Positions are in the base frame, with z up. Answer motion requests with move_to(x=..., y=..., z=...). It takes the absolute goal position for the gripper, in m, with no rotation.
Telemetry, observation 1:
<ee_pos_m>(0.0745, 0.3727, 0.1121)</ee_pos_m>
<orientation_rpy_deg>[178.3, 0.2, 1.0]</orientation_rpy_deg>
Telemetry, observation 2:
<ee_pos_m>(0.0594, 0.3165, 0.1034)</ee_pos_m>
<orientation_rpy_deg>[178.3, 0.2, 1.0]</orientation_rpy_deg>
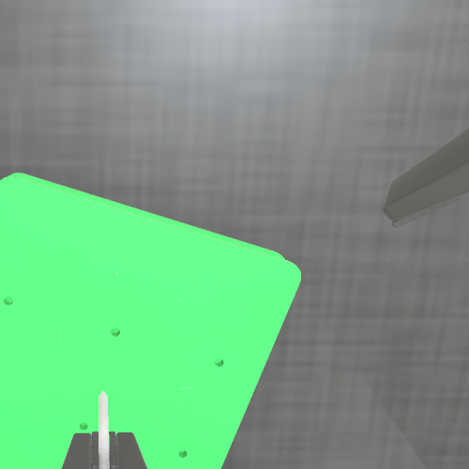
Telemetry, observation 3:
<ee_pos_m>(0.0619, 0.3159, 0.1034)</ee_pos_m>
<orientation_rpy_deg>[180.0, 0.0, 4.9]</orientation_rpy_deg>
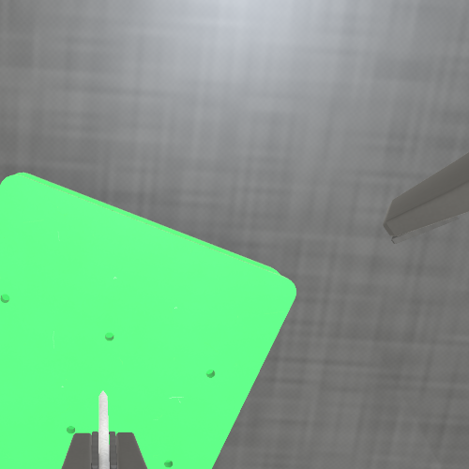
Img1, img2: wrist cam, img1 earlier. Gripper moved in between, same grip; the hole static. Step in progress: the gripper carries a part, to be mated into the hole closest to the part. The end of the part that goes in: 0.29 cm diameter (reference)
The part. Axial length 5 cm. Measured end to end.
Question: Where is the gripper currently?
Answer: (0.0619, 0.3159, 0.1034)

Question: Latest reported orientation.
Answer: [180.0, 0.0, 4.9]

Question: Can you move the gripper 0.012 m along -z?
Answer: move_to(x=0.0619, y=0.3159, z=0.0914)
